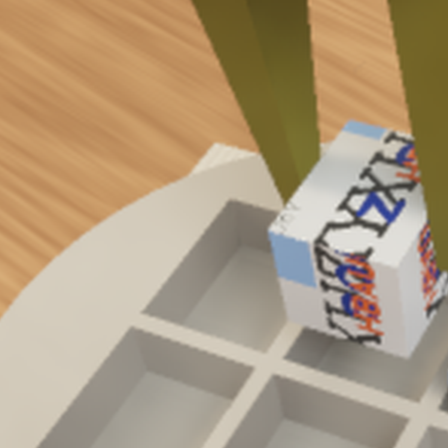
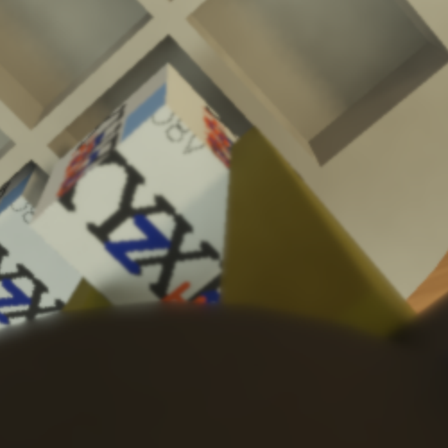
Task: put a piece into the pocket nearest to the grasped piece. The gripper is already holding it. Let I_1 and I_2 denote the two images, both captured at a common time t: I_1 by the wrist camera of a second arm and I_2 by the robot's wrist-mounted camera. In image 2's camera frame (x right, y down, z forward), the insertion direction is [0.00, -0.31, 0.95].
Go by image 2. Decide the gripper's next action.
It's lined up and straight, so push it straight in.
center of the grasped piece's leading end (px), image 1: (384, 281)
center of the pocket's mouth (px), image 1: (389, 314)
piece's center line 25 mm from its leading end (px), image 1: (373, 204)
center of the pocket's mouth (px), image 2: (176, 163)
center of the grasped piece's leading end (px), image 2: (177, 182)
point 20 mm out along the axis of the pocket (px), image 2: (176, 198)
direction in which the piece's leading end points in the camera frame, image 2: [0.00, -0.31, 0.95]
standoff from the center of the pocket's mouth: 11.6 mm
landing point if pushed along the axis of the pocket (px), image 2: (177, 162)
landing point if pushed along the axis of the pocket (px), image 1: (389, 314)
